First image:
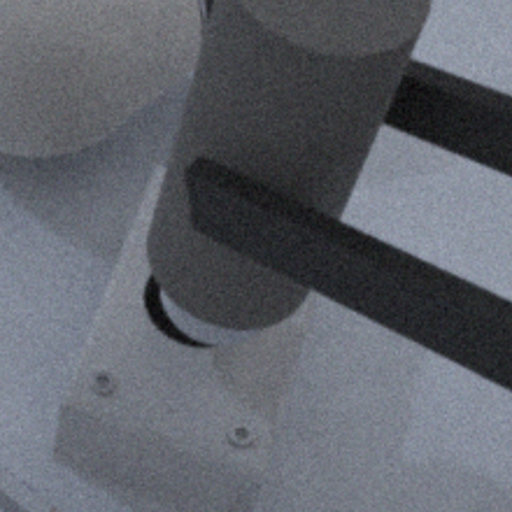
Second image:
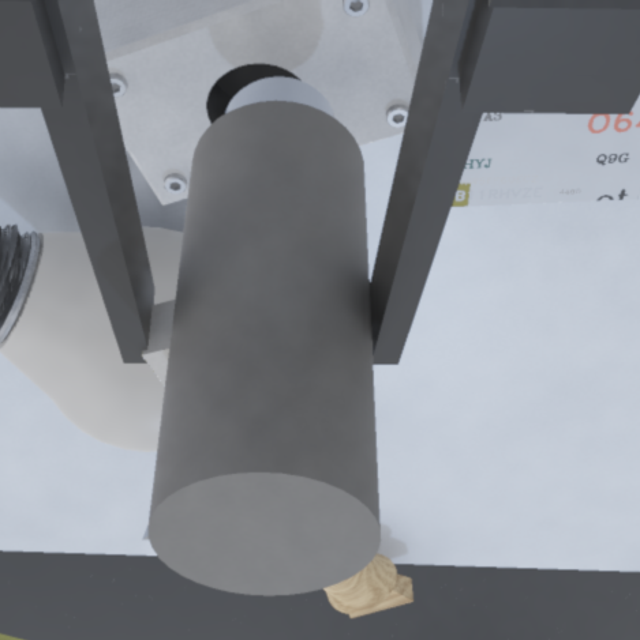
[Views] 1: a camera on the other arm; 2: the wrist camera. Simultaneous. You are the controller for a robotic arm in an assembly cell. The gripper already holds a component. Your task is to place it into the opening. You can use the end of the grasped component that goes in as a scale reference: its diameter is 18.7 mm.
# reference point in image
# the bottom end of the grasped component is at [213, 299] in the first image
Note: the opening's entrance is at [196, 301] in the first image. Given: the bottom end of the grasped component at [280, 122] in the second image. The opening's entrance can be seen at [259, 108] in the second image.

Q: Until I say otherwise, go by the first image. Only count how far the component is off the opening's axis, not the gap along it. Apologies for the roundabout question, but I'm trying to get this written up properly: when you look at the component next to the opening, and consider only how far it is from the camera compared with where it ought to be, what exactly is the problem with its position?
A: It's too close to the camera
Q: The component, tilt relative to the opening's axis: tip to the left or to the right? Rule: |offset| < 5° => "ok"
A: ok
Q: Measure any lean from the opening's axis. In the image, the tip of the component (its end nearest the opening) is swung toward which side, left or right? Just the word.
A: left
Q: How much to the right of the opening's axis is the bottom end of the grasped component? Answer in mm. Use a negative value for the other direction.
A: 3
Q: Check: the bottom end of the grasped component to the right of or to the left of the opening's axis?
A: right
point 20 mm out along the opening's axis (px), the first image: [212, 237]
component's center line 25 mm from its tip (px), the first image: [243, 216]
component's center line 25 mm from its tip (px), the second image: [276, 221]
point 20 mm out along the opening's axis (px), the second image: [258, 184]
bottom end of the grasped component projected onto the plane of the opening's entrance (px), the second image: [279, 85]
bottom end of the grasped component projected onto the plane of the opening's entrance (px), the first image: [206, 330]
